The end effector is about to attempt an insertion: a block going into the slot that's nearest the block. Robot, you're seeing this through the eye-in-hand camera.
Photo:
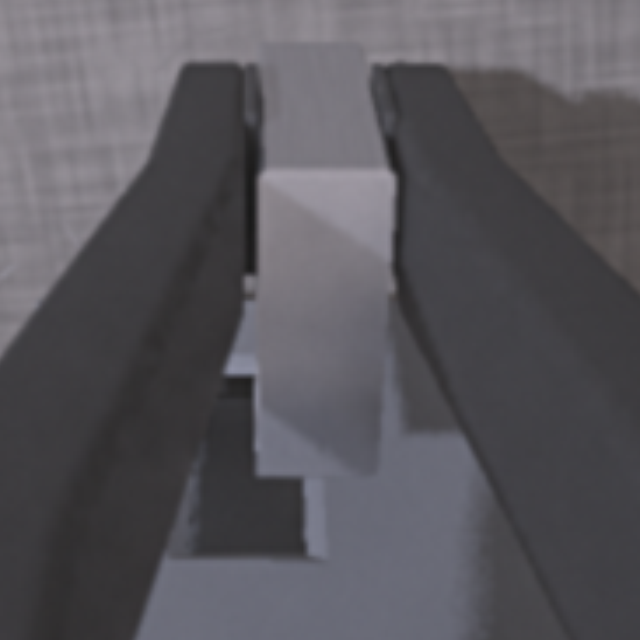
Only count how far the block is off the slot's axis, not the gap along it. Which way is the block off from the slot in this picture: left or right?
right

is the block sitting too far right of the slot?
yes

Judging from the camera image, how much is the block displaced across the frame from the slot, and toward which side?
7.0 mm toward the right

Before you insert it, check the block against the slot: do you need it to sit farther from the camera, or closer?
Farther

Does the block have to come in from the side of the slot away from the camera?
No
